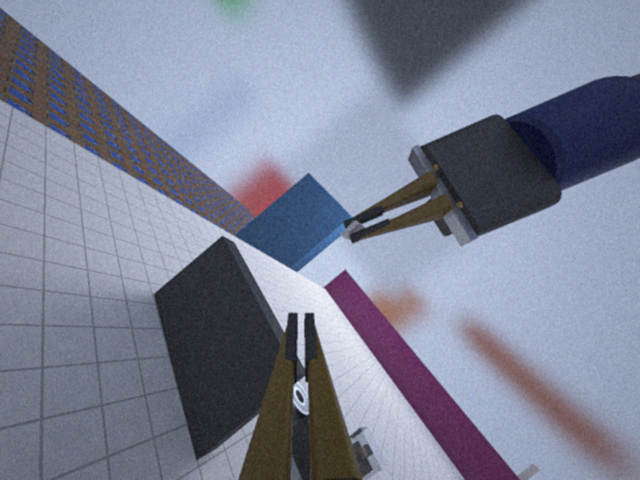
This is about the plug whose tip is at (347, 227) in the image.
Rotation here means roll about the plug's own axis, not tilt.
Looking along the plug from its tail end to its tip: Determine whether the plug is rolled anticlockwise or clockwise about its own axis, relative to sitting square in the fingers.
clockwise
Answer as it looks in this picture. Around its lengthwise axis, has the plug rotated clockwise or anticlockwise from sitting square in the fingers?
anticlockwise
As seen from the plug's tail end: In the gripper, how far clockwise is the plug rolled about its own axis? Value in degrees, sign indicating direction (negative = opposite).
+16.9
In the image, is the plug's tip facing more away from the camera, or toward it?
toward
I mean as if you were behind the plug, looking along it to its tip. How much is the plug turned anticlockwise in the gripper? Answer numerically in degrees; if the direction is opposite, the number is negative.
-16.9
